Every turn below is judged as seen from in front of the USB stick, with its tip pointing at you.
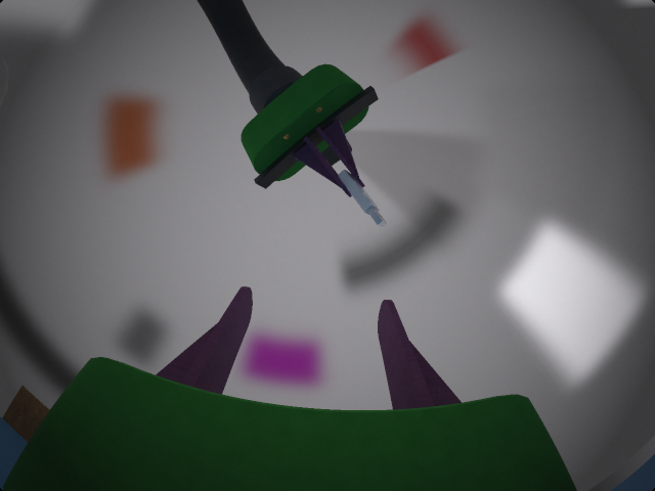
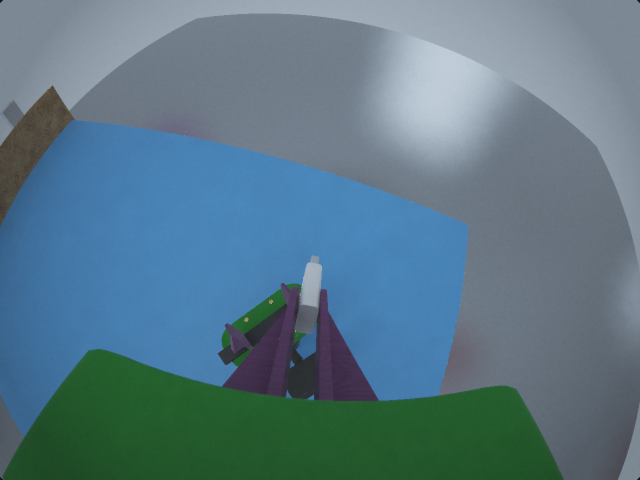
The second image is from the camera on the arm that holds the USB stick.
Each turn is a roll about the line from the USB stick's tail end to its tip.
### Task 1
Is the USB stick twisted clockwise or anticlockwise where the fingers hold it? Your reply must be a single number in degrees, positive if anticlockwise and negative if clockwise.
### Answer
7
